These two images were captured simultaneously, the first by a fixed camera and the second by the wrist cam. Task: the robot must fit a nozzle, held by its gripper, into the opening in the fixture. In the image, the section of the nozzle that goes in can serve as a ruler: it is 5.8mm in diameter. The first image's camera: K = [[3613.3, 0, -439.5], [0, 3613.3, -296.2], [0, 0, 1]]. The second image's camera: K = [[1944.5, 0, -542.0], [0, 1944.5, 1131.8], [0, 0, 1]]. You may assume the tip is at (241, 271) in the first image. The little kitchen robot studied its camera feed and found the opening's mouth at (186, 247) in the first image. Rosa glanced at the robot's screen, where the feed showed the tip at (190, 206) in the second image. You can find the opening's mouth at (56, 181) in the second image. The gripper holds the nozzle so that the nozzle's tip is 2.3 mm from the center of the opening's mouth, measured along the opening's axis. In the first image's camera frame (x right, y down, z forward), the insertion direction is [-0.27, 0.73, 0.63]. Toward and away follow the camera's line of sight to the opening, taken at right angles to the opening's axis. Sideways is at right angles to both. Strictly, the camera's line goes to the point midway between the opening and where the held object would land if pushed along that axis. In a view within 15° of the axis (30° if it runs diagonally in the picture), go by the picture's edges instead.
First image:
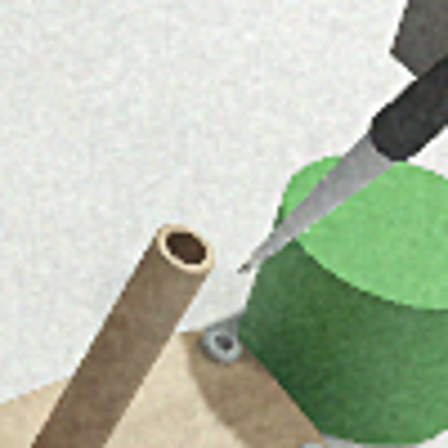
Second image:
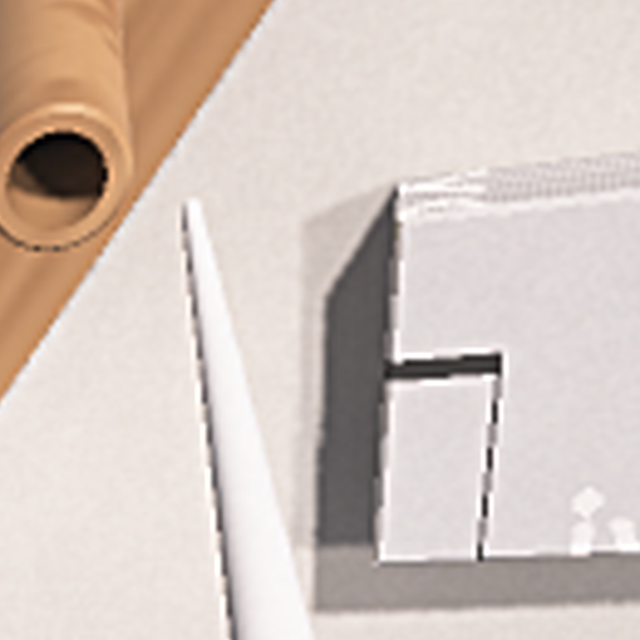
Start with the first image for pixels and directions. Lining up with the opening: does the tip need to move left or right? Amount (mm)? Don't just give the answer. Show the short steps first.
Tip at (241, 271), opening at (186, 247)
Gap along the axis ≈ 2.3 mm
Pushed straight in, it lands at (235, 281)
Its miss has a component of 59.9 px right
Scale that way ≈ 7.24 px/mm
Offset = 59.9 / 7.24 = 8.3 mm
Answer: Left, 8.3 mm
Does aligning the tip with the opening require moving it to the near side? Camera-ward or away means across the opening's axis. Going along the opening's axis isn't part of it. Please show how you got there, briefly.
The first image: tip at (241, 271), opening at (186, 247)
The second image: tip at (190, 206), opening at (56, 181)
Let g be the gap along the axis, d the offset away from the first image's camera, and s the offset to the right in the first image
s ≈ 8.3 mm
In the first image it looks 1.2 mm out along the axis: 0.74 g + 0.68 d - 0.01 s = 1.2
In the second image it looks 2.7 mm out along the axis: 0.39 g - 0.91 d + 0.14 s = 2.7
Solving: g = 2.4 mm, d = -0.7 mm
Answer: No
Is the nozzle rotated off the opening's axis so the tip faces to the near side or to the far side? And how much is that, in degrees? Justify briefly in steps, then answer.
If it were straight, the nozzle would be seen about 48° from end-on
It's seen about 30° from end-on
Its rear end leans 48 - 30 = 18° to the near side, so its tip points to the far side
Answer: Far side, 18°
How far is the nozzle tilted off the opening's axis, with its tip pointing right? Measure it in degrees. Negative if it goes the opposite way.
-8
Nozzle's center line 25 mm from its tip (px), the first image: (311, 209)
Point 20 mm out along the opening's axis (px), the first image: (240, 156)
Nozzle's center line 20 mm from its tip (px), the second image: (236, 453)
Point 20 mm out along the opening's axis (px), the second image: (59, 330)
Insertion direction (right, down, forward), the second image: [0.19, -0.75, 0.64]
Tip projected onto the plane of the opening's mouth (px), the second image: (188, 190)
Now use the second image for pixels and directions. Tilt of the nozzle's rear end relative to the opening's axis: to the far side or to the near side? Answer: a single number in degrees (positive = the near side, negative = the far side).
-20
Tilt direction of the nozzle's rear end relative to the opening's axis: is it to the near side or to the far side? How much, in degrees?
Far side, 20°
